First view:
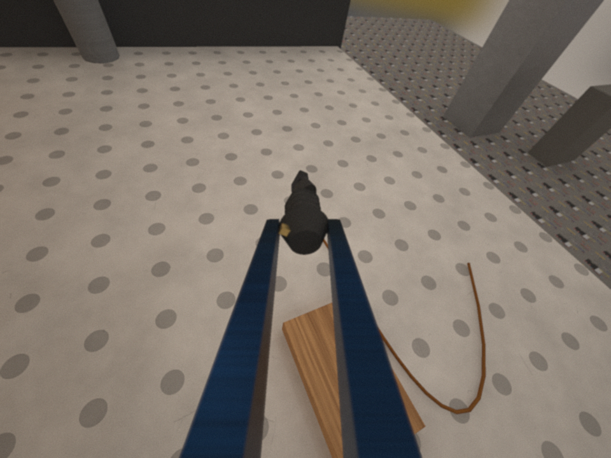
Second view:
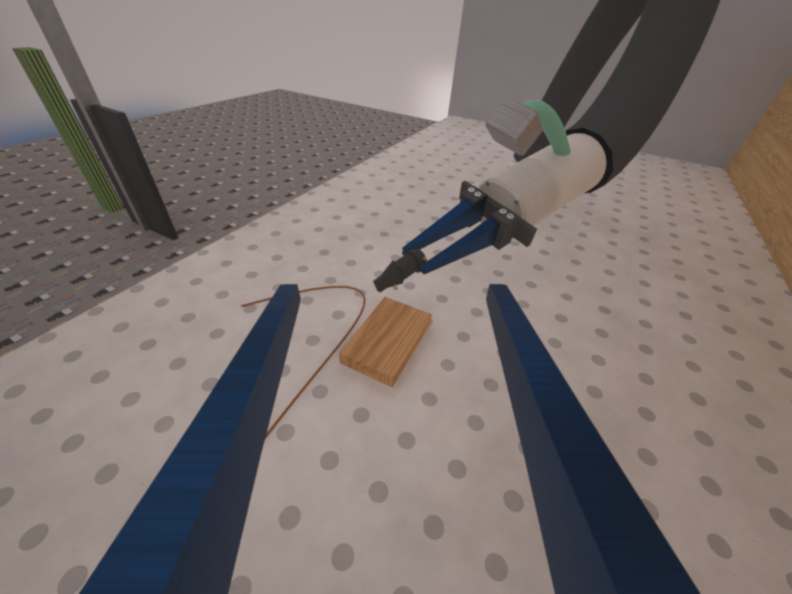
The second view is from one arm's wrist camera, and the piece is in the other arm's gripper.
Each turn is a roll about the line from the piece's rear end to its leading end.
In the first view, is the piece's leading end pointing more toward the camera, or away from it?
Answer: Away
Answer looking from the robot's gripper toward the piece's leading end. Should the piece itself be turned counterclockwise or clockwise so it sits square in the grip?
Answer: Counterclockwise
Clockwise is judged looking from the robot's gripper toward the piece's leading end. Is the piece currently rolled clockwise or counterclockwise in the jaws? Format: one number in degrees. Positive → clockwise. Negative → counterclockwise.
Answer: 28
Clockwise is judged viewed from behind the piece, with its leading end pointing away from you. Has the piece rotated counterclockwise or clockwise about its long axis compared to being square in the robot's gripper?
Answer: Clockwise
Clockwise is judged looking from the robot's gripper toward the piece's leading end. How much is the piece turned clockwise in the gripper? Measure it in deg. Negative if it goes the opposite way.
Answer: 28
